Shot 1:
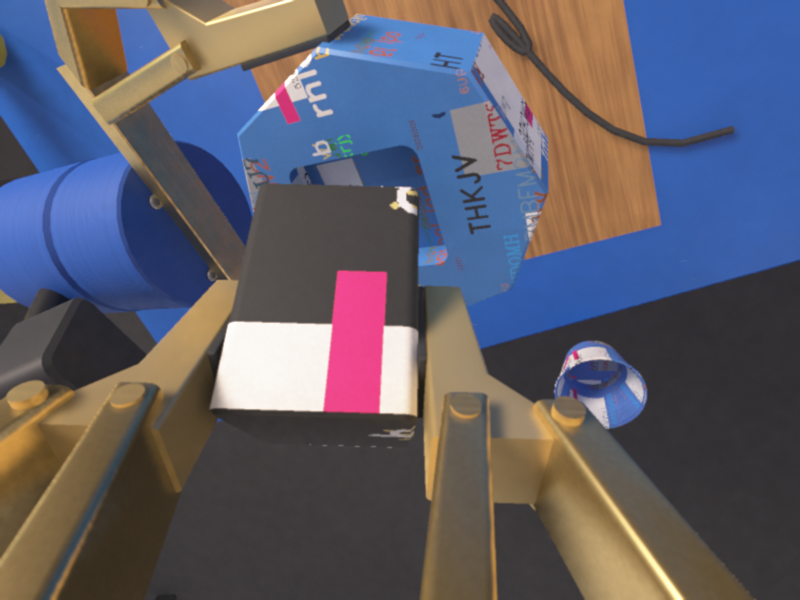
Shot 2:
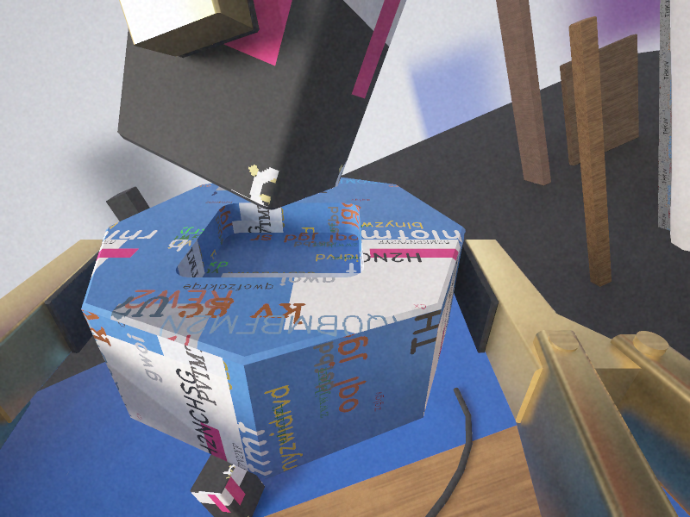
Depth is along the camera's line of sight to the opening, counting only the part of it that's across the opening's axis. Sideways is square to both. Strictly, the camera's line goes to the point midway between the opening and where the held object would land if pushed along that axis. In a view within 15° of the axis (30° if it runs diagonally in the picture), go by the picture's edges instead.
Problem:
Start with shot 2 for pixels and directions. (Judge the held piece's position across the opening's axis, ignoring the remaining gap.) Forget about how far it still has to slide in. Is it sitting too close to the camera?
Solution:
No

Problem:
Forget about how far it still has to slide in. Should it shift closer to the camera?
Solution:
Yes

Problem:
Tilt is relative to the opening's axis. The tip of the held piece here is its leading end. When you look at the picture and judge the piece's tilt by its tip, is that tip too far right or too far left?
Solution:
The tip is too far left.

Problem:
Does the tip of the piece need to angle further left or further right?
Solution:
Further right

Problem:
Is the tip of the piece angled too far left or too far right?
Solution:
Too far left

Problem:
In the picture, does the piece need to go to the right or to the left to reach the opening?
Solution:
It needs to go to the right.

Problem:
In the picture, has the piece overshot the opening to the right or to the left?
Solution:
It has overshot to the left.
